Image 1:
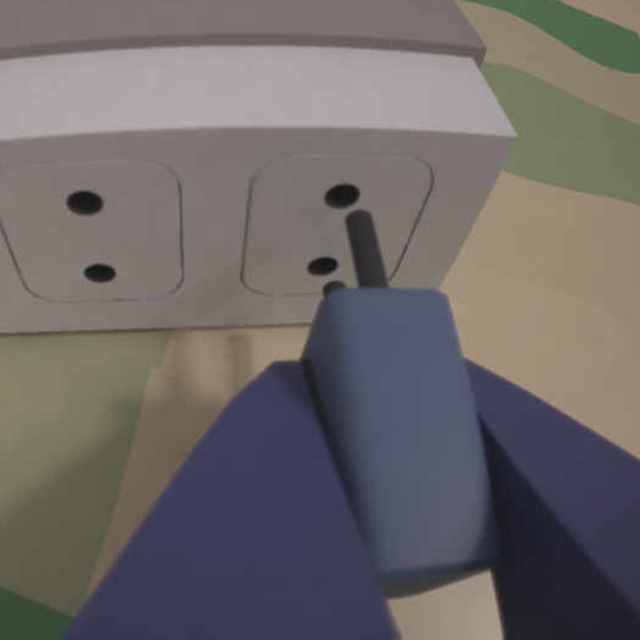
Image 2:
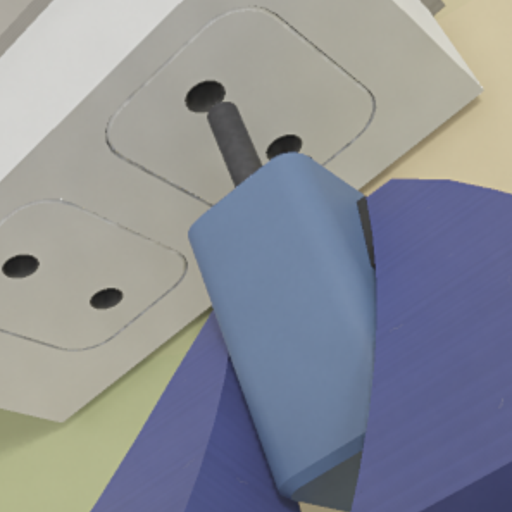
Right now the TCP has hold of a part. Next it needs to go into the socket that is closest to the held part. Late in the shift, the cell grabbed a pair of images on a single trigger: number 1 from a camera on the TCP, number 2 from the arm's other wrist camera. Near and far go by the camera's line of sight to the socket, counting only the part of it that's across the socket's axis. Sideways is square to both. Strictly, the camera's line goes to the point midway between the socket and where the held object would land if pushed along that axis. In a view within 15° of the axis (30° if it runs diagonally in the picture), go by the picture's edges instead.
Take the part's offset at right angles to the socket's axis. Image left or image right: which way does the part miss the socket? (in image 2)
Image right
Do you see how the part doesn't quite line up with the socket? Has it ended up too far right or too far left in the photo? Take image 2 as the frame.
It's ended up too far right.
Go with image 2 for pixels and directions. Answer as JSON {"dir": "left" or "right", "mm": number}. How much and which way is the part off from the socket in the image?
{"dir": "right", "mm": 1}
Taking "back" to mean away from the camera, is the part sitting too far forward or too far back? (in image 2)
too far forward
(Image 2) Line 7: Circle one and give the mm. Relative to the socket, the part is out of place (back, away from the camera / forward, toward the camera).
Forward, toward the camera, 1 mm
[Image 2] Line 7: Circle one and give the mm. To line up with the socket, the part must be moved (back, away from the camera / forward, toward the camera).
Back, away from the camera, 1 mm
